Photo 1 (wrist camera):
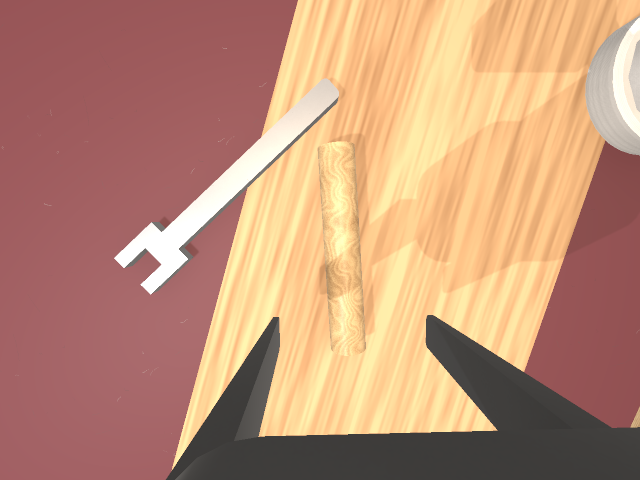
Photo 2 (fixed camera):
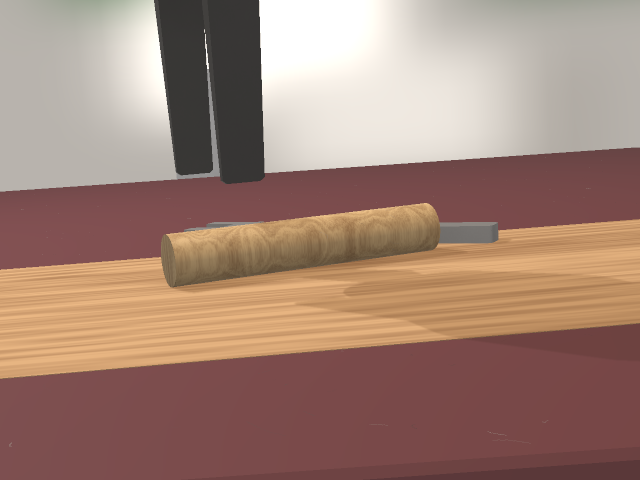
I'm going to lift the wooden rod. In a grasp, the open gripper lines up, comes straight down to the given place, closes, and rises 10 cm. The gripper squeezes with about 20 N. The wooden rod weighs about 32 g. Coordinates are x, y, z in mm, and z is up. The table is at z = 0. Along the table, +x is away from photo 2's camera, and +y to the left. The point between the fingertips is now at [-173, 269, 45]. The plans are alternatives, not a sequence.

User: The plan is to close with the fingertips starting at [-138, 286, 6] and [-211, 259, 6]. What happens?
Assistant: It's held firmly, and lifts cleanly.

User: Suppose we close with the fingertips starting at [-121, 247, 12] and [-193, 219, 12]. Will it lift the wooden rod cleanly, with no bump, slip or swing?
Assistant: Yes.

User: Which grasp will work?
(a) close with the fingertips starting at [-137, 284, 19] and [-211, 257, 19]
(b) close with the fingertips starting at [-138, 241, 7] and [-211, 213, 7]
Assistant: (b)

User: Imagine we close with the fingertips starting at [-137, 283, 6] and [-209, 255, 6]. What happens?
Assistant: It's held firmly, and lifts cleanly.

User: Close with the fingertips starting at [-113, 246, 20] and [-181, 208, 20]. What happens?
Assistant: It slips out of the fingers as they lift.

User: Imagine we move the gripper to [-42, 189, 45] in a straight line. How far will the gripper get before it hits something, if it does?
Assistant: All the way

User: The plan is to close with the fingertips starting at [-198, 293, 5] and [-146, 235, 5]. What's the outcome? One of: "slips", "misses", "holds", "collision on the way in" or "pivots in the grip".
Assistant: collision on the way in

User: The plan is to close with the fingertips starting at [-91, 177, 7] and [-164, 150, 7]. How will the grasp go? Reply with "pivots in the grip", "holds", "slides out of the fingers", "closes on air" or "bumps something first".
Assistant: bumps something first

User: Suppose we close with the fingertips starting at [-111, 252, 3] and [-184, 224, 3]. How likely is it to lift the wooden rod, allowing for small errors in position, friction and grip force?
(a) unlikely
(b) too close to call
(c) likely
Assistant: c
